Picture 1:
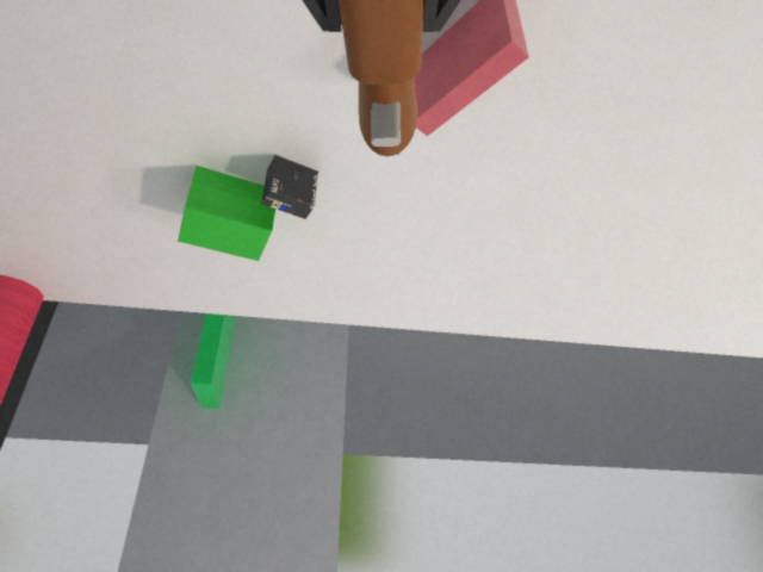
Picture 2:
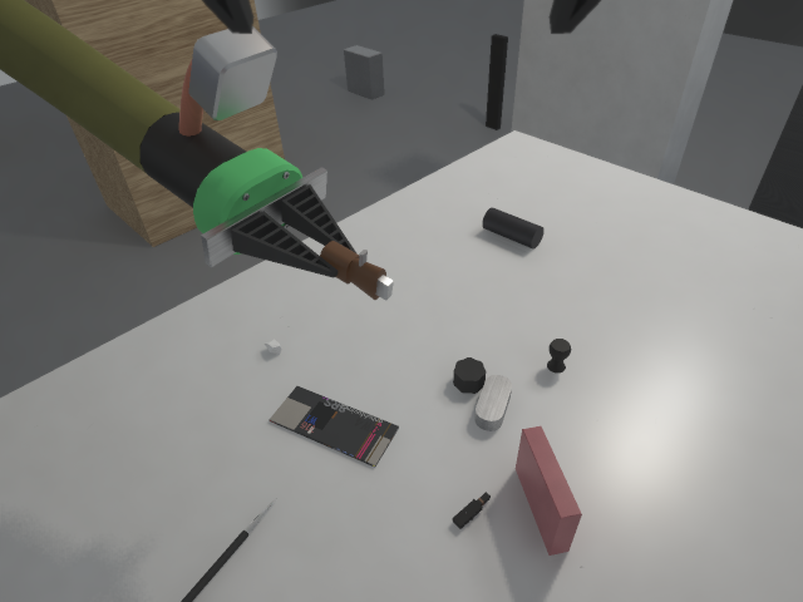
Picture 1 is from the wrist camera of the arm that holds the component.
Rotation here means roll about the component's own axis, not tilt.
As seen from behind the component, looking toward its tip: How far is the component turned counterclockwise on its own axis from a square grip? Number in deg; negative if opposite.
0
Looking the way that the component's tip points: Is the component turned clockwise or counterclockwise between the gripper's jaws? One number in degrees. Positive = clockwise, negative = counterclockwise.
0
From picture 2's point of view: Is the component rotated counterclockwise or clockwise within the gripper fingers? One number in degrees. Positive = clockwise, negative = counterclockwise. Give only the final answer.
0
